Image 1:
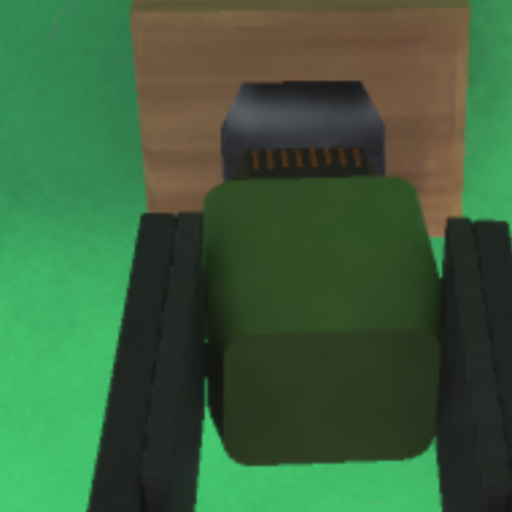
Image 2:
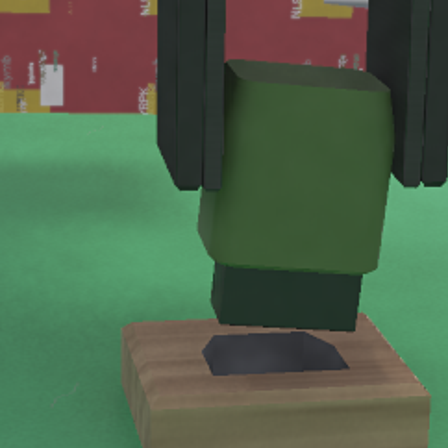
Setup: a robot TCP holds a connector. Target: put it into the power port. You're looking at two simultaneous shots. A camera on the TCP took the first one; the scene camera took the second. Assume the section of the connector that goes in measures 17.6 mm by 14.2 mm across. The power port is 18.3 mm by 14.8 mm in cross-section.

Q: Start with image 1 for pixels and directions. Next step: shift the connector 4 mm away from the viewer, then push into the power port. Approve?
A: Not yet. That move goes the wrong way. Swing the connector's rear end 5° to the left, pivoting on its tip. Roll it 2° anticlockwise, as seen from its rear end. Shift the connector 4 mm toward the viewer. Then guide it straight in.
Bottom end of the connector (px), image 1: [303, 202]
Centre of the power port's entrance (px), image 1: [303, 139]
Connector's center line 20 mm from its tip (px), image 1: [319, 318]
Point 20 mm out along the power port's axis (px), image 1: [301, 245]
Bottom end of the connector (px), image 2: [277, 310]
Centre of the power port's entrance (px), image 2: [270, 352]
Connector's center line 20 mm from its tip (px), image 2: [295, 163]
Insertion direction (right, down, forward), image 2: [-0.02, 0.97, 0.25]
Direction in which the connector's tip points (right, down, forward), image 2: [-0.11, 0.97, 0.23]
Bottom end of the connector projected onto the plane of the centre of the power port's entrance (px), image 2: [276, 362]
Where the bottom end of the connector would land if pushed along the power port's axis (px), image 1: [303, 167]

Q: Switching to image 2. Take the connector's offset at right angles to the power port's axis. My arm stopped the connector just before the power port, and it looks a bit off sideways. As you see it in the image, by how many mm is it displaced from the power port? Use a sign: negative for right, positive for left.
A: -1 mm

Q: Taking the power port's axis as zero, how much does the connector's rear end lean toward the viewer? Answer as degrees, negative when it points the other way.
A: -1
